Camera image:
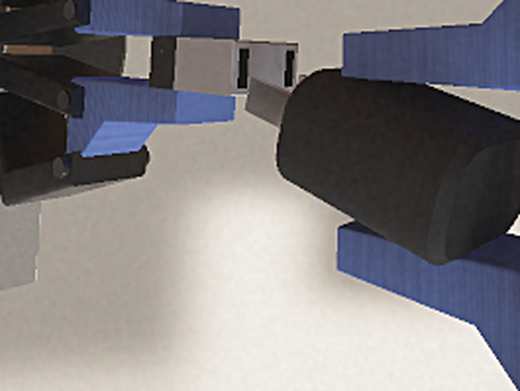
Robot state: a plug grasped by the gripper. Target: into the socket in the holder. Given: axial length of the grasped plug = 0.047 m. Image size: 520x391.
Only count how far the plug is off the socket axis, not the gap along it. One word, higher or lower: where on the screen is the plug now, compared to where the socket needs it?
lower

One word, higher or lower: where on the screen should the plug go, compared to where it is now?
higher

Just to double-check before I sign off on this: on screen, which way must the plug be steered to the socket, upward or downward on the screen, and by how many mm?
Upward, 4.1 mm

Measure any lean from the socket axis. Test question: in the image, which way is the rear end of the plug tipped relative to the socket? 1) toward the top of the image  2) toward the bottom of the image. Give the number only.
2
